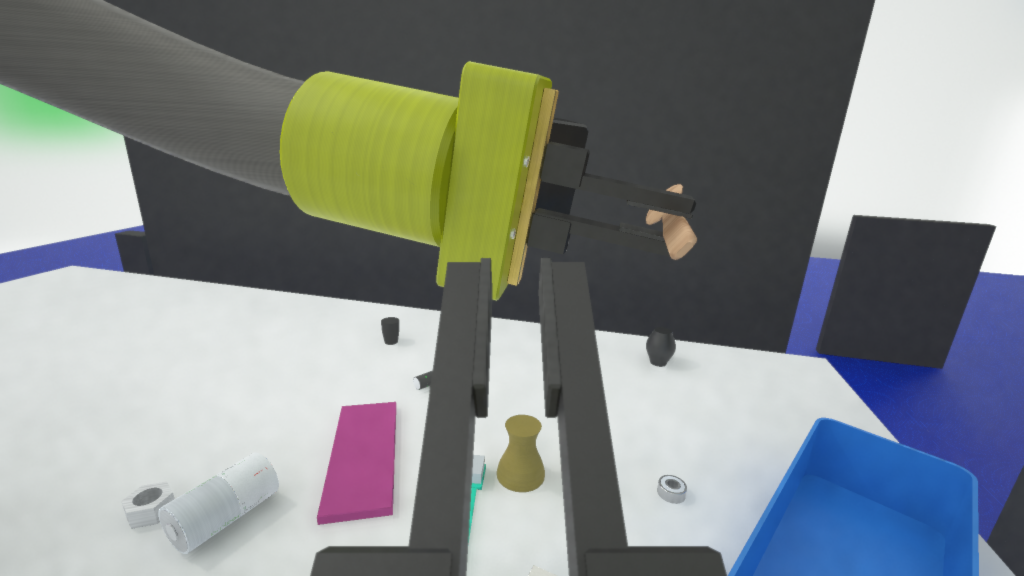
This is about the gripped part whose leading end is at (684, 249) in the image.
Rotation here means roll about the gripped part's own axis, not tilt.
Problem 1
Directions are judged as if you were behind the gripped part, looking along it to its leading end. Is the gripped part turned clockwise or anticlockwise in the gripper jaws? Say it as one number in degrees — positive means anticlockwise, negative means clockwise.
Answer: 27

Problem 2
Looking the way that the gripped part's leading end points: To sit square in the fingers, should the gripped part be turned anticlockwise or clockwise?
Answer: Clockwise

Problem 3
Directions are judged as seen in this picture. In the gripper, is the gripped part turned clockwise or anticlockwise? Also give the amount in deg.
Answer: 27° clockwise
